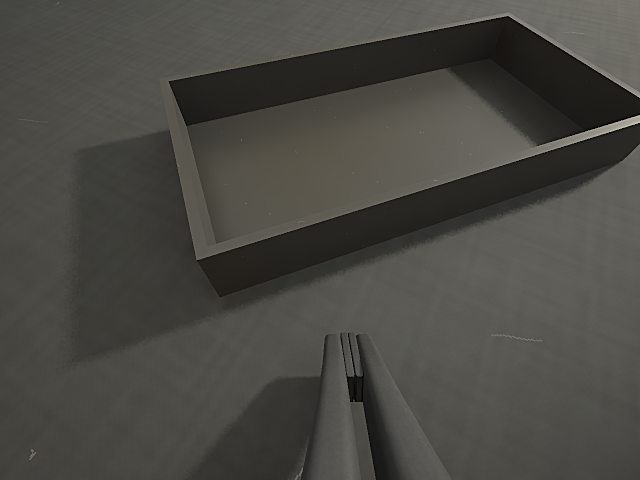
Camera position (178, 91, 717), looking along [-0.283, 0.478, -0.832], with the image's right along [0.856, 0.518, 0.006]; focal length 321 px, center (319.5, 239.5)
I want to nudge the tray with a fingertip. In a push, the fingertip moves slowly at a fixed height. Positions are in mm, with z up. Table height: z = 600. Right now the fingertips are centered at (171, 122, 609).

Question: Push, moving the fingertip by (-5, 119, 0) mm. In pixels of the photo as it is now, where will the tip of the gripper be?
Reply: (449, 137)

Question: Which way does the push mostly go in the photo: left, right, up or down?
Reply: up

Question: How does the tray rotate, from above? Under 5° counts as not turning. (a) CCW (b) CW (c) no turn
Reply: a

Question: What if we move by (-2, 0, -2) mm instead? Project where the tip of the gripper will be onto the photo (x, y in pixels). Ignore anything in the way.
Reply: (340, 341)

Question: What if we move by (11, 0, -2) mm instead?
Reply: (377, 363)
